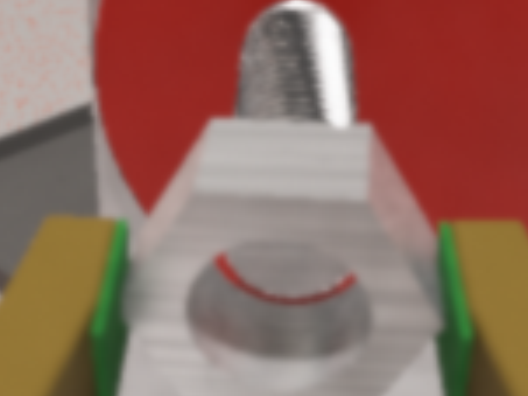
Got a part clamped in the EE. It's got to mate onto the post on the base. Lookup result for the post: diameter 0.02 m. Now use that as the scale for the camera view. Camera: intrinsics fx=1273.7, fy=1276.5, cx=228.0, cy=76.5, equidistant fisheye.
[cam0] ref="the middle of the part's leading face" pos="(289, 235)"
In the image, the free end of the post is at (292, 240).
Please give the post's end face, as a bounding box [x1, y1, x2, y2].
[226, 182, 359, 295]
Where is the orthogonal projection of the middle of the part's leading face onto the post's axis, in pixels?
(291, 291)
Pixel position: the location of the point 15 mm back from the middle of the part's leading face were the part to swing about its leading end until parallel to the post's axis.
(287, 304)
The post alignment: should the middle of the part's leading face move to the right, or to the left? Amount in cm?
Right, 0.04 cm
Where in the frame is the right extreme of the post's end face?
(359, 242)
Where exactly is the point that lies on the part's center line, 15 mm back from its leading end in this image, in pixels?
(279, 307)
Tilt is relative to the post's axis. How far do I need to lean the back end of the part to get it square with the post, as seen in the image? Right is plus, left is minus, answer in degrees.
3°
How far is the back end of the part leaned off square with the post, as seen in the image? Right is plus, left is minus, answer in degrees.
-3°
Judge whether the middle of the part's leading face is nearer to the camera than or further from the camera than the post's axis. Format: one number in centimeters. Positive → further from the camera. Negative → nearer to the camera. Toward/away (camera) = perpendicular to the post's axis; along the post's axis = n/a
-0.83
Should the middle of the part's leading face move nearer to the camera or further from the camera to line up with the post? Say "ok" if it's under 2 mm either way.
Further
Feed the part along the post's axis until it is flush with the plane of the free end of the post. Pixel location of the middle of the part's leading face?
(291, 186)
